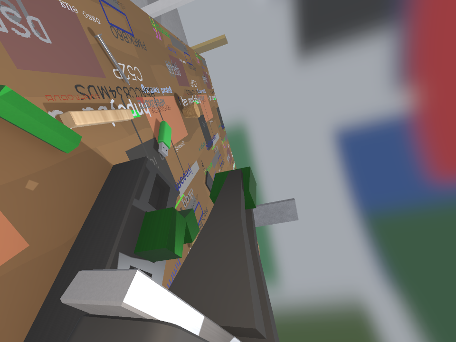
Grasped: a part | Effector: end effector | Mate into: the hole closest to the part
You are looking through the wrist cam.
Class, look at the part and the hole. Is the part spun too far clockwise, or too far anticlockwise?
clockwise
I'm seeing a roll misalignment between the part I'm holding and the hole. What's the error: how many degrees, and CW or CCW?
10.0° CW
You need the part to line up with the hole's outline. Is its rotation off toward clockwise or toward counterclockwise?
It's off toward clockwise.
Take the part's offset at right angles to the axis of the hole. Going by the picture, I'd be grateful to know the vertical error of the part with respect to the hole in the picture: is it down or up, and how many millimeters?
Down, 7.8 mm
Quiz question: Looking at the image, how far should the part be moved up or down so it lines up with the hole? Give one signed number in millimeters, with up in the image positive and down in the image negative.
+7.8 mm
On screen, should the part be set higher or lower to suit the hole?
higher
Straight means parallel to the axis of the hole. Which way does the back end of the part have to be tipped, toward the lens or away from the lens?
Away from the lens
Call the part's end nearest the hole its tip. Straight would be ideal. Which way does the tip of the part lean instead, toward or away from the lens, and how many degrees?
Away from the lens, 6.6°
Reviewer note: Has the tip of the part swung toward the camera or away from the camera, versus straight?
The tip has swung 6.6° away from the camera.
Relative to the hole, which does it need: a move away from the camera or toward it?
toward
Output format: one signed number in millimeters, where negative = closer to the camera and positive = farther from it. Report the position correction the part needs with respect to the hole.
-14.1
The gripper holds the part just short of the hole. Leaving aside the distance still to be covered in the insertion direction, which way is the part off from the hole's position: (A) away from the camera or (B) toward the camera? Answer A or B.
A
